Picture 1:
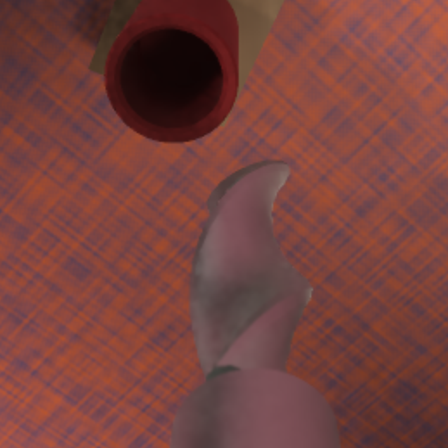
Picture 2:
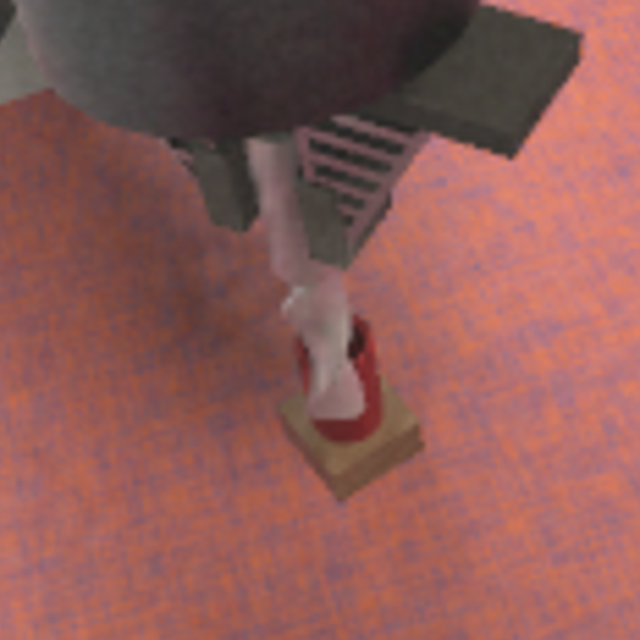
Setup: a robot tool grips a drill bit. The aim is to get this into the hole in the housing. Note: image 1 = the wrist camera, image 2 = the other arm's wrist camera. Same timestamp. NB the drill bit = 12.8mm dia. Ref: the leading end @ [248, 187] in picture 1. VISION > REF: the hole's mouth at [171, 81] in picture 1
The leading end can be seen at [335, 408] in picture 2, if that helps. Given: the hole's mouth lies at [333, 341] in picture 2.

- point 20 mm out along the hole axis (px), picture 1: [155, 134]
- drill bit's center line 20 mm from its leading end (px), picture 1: [249, 258]
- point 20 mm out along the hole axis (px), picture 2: [322, 283]
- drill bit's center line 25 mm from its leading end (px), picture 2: [321, 337]
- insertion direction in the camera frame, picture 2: [0.01, 0.46, 0.89]
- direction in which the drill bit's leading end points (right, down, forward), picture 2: [0.00, 0.47, 0.88]
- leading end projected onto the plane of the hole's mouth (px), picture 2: [335, 409]
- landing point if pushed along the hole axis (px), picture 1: [247, 186]
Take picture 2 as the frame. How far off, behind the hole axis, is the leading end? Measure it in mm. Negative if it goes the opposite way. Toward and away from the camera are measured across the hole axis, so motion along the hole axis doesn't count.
-18
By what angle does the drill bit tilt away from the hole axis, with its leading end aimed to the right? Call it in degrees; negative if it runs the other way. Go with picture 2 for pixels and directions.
0
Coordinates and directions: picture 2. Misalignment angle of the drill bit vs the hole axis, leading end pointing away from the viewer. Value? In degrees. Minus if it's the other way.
0
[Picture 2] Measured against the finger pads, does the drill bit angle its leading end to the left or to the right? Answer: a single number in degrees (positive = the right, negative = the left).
0
